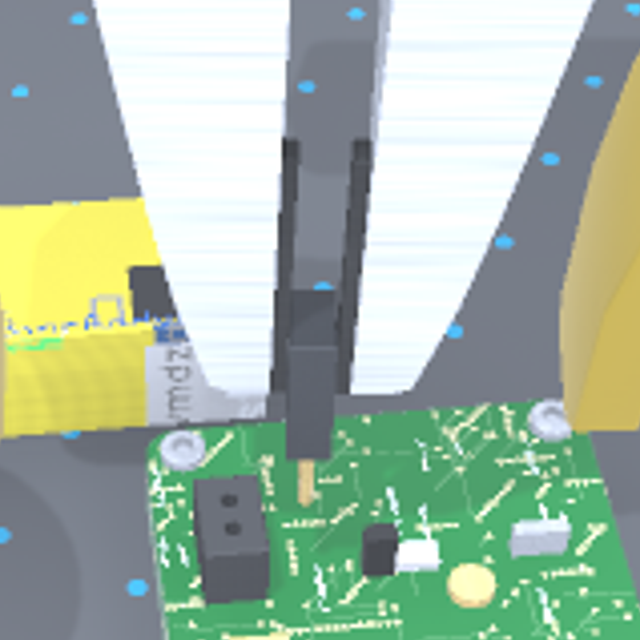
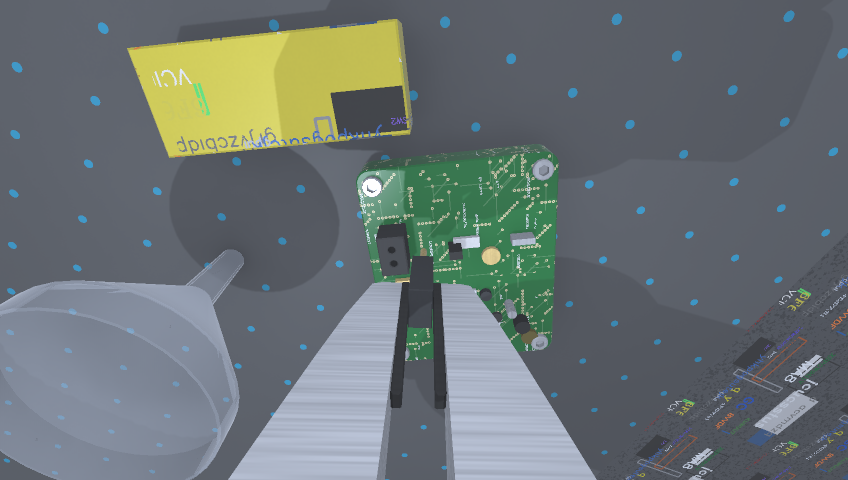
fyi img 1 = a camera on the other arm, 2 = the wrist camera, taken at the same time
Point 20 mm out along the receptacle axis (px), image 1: (234, 414)
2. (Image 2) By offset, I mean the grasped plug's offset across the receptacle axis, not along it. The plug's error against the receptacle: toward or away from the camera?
Toward
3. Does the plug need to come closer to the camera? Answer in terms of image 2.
No.
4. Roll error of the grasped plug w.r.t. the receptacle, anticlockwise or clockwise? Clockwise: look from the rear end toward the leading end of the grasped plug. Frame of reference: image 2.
Clockwise
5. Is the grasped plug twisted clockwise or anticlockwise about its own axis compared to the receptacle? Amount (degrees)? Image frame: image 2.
Clockwise, 8 degrees
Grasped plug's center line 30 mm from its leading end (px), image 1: (312, 319)
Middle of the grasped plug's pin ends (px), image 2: (423, 258)
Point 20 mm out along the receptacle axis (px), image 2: (387, 290)
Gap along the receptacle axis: 4 mm
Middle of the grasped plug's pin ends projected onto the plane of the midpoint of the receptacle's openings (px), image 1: (304, 503)
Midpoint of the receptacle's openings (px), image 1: (231, 513)
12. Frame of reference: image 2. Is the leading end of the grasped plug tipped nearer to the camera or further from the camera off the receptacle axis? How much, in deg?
Further, 4 degrees
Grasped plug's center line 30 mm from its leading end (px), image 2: (420, 309)
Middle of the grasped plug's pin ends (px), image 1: (305, 486)
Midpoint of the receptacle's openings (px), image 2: (392, 257)
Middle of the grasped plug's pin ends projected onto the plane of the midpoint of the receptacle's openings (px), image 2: (423, 252)
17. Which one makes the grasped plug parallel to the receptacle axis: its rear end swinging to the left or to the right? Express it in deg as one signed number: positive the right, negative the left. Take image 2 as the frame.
1
